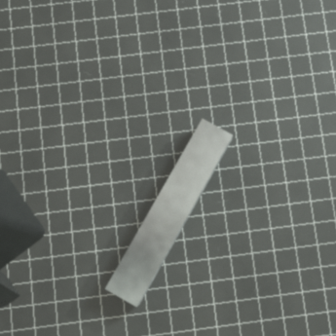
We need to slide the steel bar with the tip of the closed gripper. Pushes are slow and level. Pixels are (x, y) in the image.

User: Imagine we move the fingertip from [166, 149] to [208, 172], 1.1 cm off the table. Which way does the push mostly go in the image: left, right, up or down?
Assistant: right

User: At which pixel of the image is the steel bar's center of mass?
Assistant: [171, 211]

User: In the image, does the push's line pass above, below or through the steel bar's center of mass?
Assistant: Above it

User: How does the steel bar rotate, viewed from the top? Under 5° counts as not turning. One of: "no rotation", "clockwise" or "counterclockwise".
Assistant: clockwise
